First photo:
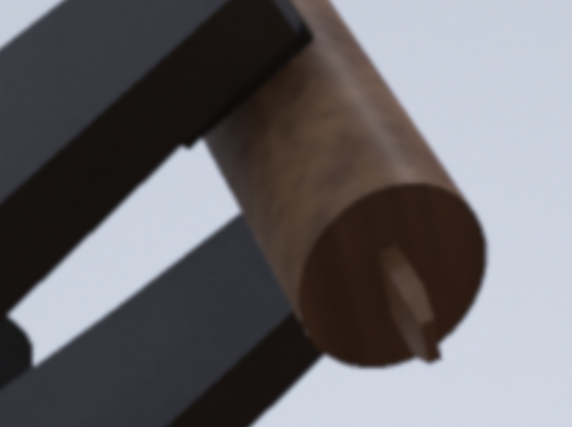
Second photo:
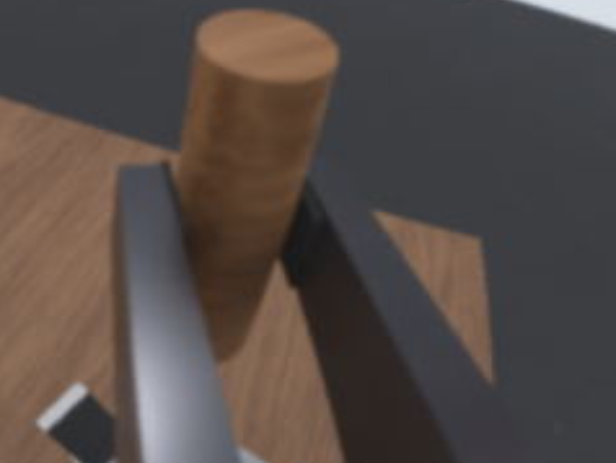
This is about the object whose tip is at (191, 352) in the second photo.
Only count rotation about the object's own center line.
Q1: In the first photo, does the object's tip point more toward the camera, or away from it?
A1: toward
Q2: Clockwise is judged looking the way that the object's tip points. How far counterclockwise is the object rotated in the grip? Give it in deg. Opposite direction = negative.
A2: 20
